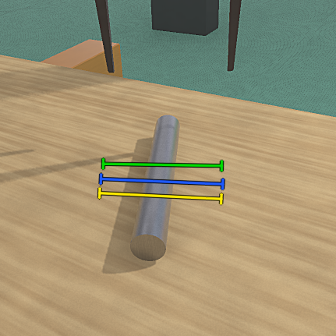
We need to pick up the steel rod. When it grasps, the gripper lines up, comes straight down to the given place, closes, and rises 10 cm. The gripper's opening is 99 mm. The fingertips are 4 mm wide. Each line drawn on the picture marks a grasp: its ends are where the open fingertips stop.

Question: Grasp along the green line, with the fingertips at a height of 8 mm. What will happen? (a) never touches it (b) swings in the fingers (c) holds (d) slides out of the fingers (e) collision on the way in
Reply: c
